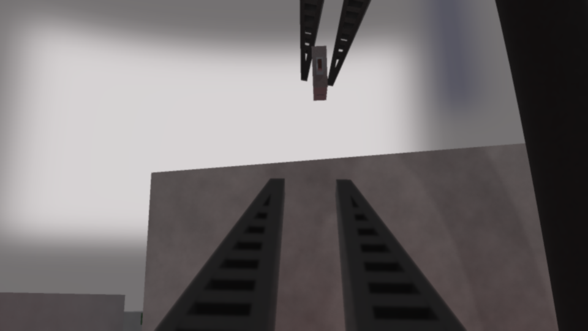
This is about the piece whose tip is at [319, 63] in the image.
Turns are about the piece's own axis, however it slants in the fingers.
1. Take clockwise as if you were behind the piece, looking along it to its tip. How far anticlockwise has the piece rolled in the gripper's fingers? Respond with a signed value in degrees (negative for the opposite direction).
-13

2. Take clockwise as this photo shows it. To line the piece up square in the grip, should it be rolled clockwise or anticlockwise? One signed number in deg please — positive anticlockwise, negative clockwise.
-13

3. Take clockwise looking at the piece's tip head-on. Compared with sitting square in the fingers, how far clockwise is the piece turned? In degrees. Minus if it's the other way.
-13

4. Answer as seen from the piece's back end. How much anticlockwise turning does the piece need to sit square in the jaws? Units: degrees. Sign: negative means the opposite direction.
13
